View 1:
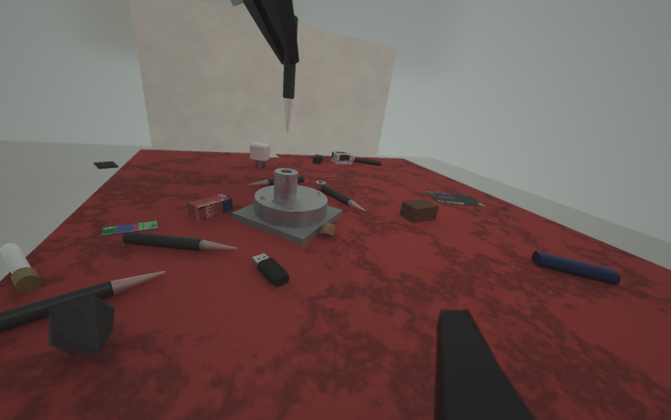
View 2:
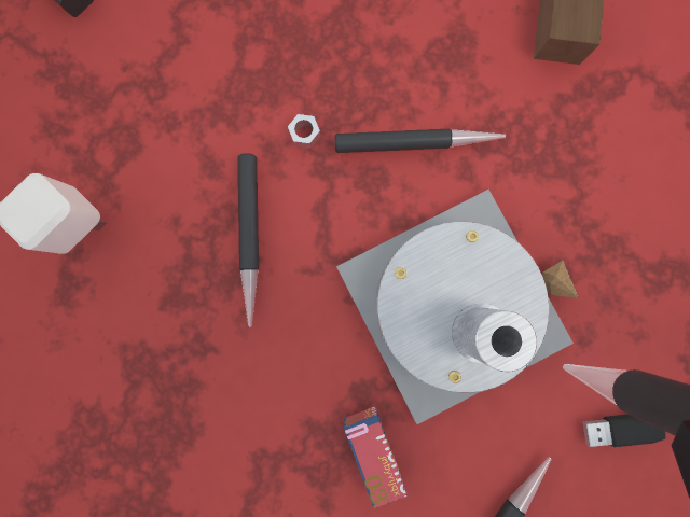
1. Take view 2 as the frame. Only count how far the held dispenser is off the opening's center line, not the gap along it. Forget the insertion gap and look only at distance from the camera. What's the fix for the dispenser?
Move it toward the camera.

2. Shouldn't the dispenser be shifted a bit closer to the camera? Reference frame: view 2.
Yes

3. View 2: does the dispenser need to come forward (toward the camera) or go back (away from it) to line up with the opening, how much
forward, 3.7 mm

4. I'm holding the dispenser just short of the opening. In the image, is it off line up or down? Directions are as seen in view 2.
down
